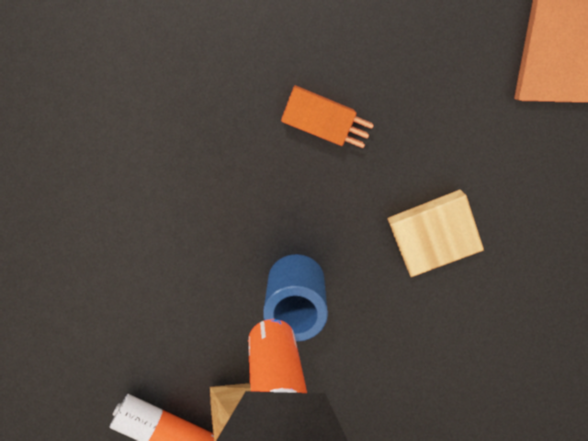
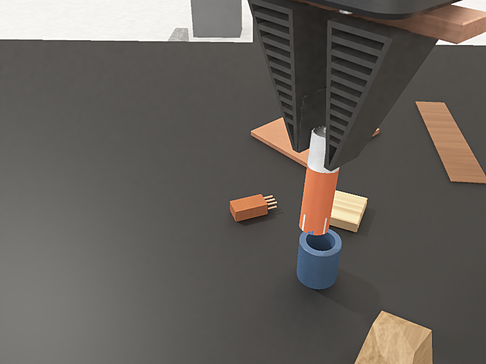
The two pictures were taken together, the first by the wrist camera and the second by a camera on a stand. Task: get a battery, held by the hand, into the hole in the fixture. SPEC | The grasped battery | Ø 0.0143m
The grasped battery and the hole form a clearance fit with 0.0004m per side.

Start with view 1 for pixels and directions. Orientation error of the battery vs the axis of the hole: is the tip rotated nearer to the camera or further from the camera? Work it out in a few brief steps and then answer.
If it were straight, the battery would be seen about 35° from end-on
It's seen about 32° from end-on
Its back end leans 35 - 32 = 3° nearer to the camera, so its tip points further from the camera
=> further

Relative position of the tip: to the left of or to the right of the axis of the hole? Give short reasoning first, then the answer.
Tip at (271,339), hole at (295,314)
Gap along the axis ≈ 13.7 mm
Pushed straight in, it lands at (274,315)
Its miss has a component of 21.2 px to the left
Scale that way ≈ 2.95 px/mm
Offset = 21.2 / 2.95 = 7.2 mm
=> left

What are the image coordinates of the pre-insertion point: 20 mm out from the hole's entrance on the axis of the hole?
(294,351)

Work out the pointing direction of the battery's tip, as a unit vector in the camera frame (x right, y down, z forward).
[-0.12, -0.30, 0.95]

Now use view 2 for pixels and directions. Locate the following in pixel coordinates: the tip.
(313,227)

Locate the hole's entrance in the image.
(320,240)

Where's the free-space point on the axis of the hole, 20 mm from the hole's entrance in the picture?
(324,210)

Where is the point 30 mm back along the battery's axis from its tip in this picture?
(322,172)

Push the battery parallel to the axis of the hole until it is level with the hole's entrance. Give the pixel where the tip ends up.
(311,247)

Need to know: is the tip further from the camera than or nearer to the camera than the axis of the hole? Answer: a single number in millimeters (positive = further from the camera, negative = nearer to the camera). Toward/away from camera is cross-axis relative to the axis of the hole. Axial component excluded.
-5.9

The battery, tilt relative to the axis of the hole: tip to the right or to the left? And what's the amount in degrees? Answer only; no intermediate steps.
left, 2°
